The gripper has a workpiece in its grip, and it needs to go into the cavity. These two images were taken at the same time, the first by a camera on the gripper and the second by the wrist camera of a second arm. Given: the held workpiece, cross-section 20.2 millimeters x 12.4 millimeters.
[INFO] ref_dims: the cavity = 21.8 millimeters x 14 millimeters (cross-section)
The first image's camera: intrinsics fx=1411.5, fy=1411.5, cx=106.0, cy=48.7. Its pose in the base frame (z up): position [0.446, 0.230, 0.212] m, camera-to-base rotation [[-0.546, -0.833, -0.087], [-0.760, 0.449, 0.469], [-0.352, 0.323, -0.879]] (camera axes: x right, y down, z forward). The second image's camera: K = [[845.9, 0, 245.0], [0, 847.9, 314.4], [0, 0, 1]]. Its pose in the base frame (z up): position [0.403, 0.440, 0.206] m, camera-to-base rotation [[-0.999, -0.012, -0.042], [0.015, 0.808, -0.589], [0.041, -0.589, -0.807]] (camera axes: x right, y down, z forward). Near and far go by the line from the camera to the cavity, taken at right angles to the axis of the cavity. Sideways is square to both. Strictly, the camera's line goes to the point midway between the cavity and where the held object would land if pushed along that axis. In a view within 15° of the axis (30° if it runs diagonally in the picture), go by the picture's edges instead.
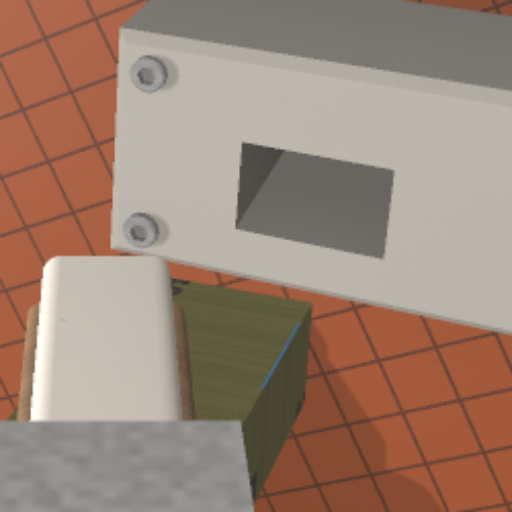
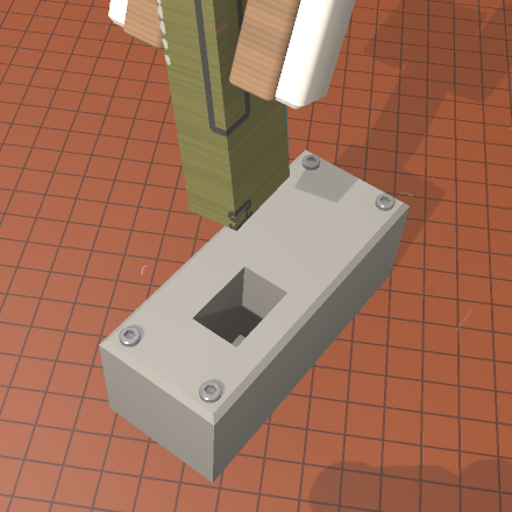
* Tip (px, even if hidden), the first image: (224, 335)
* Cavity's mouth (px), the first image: (312, 200)
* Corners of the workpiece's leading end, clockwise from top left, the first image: (150, 277), (307, 304), (300, 395), (145, 364)
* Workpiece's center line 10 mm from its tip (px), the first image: (201, 369)
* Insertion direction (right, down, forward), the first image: [0.35, -0.32, 0.88]
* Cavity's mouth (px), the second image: (240, 305)
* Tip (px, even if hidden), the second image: (240, 195)
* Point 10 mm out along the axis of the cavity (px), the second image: (242, 281)
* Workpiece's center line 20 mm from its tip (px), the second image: (233, 118)
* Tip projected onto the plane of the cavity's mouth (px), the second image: (234, 307)
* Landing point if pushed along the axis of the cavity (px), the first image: (303, 193)
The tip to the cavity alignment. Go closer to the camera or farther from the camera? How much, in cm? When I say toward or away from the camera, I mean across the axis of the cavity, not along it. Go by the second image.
0.06 cm farther
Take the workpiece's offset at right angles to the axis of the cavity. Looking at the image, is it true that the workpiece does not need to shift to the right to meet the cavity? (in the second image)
No
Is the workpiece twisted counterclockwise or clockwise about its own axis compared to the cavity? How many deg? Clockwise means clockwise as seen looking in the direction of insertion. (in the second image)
2° counterclockwise
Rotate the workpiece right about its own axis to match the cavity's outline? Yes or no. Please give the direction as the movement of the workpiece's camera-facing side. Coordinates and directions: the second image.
No
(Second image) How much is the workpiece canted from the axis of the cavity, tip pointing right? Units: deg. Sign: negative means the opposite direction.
7
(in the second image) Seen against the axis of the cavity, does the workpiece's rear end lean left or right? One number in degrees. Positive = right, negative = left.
-7
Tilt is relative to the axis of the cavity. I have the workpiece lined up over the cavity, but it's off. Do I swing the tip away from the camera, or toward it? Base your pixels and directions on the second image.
Away from the camera.
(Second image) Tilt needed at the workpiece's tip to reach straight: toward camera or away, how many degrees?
Away, 5°
